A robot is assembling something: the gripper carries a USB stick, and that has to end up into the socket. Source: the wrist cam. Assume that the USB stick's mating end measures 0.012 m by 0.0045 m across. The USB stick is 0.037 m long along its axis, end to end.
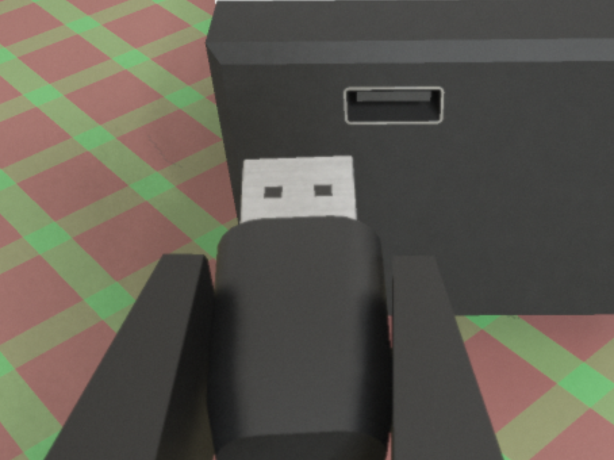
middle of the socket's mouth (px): x=393, y=105
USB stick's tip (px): x=299, y=172
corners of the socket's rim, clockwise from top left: x=345, y=89, x=441, y=88, x=440, y=121, x=347, y=122
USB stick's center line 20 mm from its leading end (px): x=300, y=307
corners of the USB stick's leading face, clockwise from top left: x=243, y=158, x=352, y=154, x=353, y=185, x=247, y=189
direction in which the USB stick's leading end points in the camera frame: [-0.07, -0.79, 0.61]
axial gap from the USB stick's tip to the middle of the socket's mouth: 19.9 mm
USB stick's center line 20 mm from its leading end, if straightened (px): x=284, y=298
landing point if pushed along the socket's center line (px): x=310, y=77
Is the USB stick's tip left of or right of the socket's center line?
left
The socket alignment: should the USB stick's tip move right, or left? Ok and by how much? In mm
10.9 mm right
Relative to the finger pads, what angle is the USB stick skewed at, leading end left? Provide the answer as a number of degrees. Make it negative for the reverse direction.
4
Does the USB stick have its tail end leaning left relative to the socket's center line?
no
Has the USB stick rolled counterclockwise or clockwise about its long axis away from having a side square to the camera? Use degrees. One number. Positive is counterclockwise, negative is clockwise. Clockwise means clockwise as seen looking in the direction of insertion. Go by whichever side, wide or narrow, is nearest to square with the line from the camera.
4
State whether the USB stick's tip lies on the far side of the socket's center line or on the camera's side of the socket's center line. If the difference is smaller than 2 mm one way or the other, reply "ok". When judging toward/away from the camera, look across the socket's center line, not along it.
camera's side
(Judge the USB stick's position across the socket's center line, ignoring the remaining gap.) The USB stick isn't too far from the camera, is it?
No, it isn't.
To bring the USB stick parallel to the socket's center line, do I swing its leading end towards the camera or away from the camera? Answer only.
away
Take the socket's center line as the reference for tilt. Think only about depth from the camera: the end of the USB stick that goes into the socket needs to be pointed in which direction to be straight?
Away from the camera
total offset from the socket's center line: 11.4 mm
